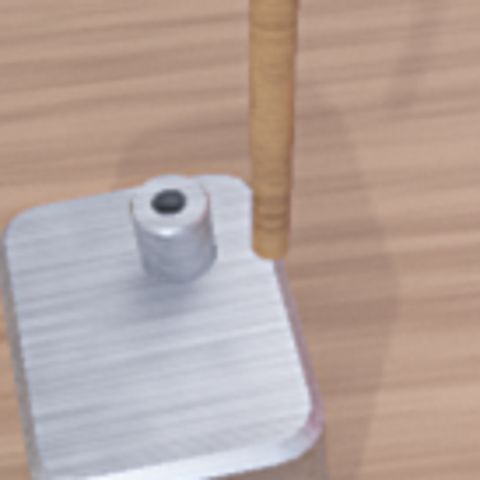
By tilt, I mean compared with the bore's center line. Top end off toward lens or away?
toward

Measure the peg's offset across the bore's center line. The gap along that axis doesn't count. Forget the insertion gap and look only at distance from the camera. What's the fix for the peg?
Move it away from the camera.

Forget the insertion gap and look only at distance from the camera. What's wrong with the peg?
Too close to the camera.

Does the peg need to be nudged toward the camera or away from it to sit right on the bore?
Away from it

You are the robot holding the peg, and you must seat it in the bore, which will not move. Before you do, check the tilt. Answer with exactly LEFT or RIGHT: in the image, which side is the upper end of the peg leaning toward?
RIGHT

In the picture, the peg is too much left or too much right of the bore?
Too much right

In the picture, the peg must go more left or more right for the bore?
More left

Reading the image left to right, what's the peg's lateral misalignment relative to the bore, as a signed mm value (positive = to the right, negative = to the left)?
+11.1 mm
